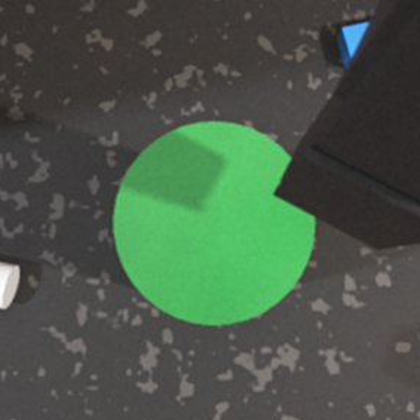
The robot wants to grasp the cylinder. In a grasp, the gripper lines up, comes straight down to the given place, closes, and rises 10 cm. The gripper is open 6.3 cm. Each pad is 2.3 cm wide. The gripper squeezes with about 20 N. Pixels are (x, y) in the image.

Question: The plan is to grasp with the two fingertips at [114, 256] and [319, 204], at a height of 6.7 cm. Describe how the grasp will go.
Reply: It's held firmly, and lifts cleanly.
